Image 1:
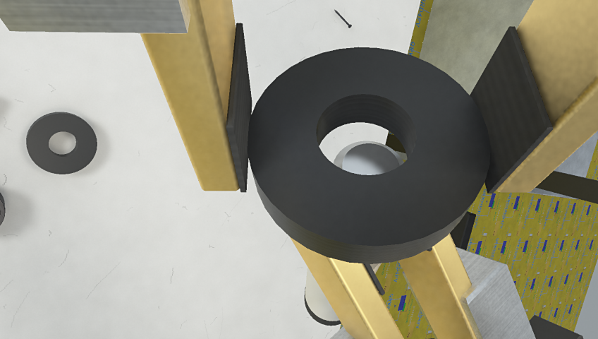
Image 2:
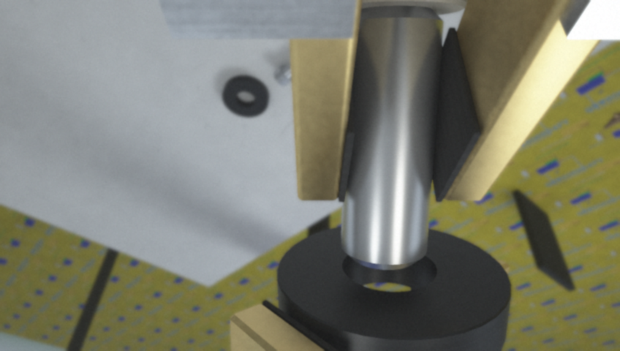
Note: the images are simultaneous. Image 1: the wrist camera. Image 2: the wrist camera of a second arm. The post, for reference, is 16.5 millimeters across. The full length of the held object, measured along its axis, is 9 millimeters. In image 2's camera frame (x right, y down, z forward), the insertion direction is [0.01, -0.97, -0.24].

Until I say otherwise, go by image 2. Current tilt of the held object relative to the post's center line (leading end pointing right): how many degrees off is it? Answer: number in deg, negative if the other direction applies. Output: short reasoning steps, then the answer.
Leading end at x=388, y=266
10 mm back along its center line: x=387, y=309
If it were straight, that would be at x=386, y=310
The difference has a component of 1.1 px right
At about 4.92 px/mm, that's 1.1 / 4.92 = 0.2 mm
Its tail end leans asin(0.2 / 10) = 1° that way, so its leading end points left
=> -1
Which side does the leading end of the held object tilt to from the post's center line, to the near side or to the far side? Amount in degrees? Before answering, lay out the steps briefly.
Leading end at x=388, y=266
10 mm back along its center line: x=387, y=309
If it were straight, that would be at x=386, y=310
The difference has a component of 1.3 px to the far side
At about 2.56 px/mm, that's 1.3 / 2.56 = 0.5 mm
Its tail end leans asin(0.5 / 10) = 3° that way, so its leading end points to the near side
=> 3 deg to the near side
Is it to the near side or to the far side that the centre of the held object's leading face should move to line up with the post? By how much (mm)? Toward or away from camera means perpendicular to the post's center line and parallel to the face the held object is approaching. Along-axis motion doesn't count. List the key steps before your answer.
Image 2: leading end at x=388, y=266, post at x=382, y=255
Image 1: leading end at x=361, y=158, post at x=371, y=167
Let g be the gap along the axis, d the offset away from image 2's camera, and s the offset to the right in image 2
s ≈ 1.3 mm
In image 2 it looks 2.0 mm out along the axis: 0.91 g - 0.41 d = 2.0
In image 1 it looks -2.4 mm across the axis (right is positive): -0.94 d - 0.34 s = -2.4
Solving: g = 3.1 mm, d = 2.1 mm
=> 2.1 mm to the near side
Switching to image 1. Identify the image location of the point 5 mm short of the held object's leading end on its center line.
x=363, y=145
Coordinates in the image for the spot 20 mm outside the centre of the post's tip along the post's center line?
x=389, y=109
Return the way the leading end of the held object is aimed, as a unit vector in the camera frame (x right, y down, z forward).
[0.05, 0.51, 0.86]
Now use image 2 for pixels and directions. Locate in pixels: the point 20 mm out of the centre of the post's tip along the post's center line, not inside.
x=378, y=345
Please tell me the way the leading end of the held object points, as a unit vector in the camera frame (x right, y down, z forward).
[-0.03, -0.96, -0.29]
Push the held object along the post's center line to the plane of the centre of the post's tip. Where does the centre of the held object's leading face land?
x=389, y=251
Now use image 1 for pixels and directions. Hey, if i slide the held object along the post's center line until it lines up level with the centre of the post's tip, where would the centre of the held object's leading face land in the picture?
x=359, y=166
